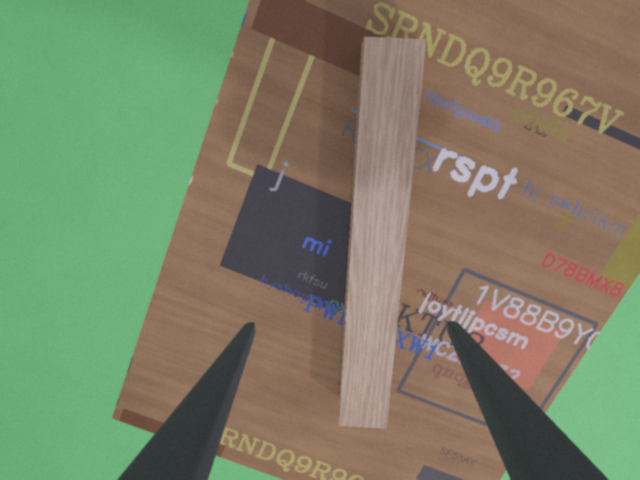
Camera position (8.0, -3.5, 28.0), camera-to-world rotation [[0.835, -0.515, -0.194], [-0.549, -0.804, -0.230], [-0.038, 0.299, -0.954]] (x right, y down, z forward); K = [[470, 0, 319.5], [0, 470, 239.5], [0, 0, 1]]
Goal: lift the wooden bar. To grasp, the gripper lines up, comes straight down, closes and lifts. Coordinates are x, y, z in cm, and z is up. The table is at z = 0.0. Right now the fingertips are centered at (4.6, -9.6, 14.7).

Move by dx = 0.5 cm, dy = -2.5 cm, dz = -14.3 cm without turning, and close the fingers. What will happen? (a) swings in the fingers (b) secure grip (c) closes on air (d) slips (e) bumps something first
b
